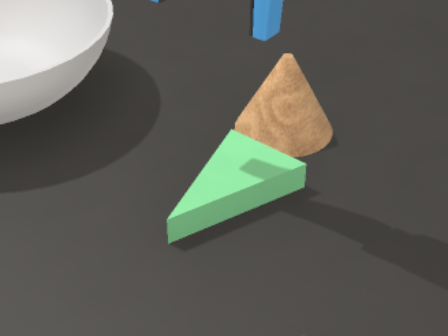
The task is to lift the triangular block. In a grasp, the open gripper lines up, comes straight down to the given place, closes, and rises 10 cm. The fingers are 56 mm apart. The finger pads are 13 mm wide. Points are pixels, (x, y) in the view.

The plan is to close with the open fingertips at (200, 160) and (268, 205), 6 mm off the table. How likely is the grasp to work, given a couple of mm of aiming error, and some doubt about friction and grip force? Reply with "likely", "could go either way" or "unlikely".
likely
